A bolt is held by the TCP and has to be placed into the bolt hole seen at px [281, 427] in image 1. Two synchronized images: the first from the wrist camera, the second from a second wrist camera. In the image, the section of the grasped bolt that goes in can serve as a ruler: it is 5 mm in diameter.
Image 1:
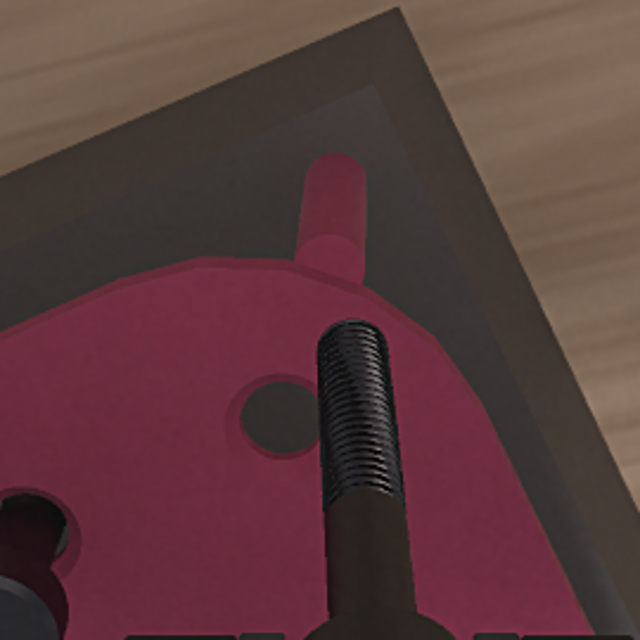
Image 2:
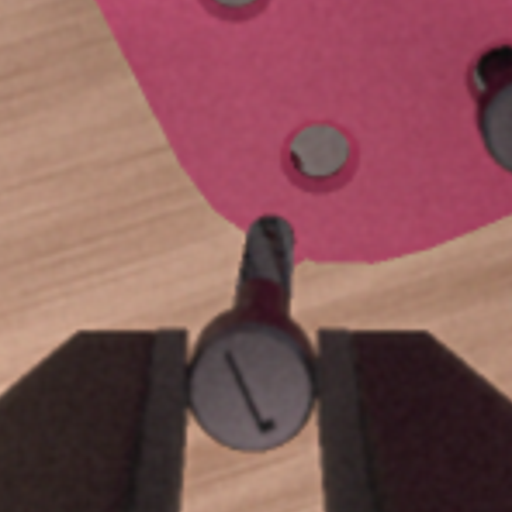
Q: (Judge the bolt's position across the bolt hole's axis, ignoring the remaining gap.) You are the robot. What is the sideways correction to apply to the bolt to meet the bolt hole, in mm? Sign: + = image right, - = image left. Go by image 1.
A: -4.4 mm
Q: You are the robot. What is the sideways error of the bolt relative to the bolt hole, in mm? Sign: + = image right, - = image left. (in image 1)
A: +4.4 mm
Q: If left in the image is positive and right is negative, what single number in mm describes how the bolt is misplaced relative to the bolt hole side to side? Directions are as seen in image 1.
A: -4.4 mm
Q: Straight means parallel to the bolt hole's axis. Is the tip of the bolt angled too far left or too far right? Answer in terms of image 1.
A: Too far left
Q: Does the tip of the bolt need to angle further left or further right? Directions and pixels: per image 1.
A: Further right
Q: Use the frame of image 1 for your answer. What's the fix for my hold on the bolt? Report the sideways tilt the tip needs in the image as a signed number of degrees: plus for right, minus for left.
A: 4°
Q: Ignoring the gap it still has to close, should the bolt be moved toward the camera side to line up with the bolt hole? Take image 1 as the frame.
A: No
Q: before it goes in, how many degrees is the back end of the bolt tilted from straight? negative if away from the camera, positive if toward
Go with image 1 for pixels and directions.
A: -10°
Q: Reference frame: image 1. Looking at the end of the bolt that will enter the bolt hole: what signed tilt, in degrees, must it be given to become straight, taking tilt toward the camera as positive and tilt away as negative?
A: -10°
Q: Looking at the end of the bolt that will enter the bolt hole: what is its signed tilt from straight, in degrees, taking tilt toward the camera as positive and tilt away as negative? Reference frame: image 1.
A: 10°
